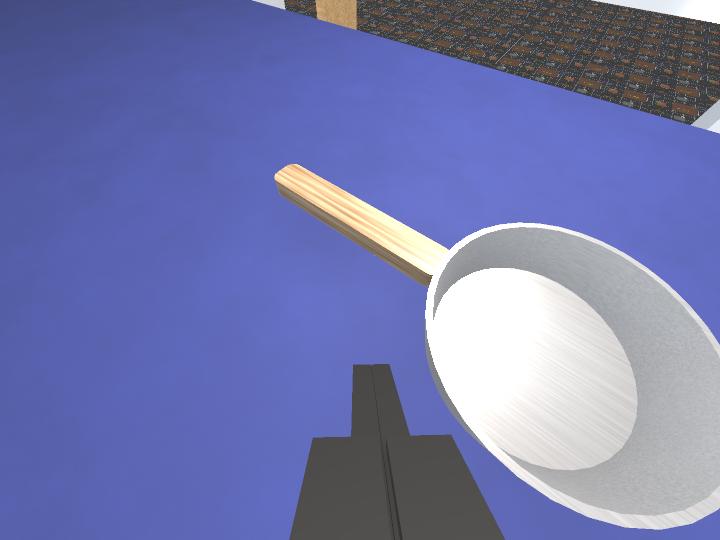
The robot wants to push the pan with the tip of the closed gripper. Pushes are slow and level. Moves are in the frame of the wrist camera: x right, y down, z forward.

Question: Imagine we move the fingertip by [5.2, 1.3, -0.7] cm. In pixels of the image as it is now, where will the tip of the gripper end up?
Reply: [478, 407]

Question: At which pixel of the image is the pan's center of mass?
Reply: [518, 333]

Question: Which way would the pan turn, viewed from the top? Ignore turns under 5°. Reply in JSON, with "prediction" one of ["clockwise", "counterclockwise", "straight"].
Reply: {"prediction": "counterclockwise"}
